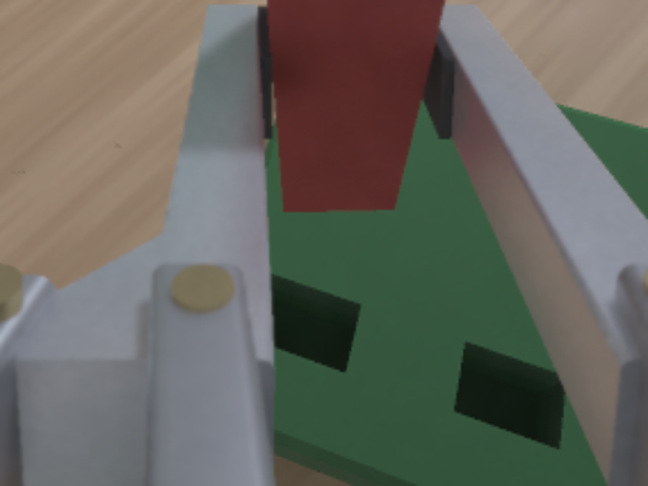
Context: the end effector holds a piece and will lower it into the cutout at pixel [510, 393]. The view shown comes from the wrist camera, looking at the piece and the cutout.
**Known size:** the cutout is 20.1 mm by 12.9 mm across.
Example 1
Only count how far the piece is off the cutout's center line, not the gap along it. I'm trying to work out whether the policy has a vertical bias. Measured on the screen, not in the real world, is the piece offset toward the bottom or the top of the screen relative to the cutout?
Top
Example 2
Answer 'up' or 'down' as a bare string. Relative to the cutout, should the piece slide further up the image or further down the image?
down
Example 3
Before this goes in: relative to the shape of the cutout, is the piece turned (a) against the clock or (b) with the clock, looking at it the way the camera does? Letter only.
a
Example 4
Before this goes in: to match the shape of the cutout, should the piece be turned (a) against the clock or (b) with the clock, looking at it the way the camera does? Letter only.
b
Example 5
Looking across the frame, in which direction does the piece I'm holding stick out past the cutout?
To the left.
